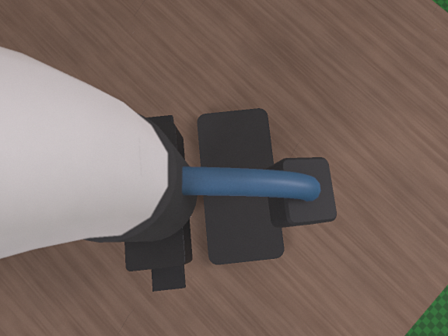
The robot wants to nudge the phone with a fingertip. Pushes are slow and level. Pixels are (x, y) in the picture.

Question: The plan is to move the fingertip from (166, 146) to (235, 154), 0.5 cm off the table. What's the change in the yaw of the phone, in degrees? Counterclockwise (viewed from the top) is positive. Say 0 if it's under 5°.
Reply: -21
